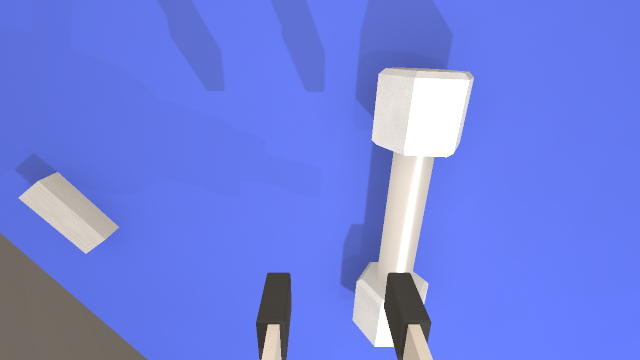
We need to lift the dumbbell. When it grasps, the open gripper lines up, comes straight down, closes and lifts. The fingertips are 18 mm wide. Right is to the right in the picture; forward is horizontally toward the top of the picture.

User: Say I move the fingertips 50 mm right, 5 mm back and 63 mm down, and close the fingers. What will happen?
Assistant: It slips out of the fingers as they lift.
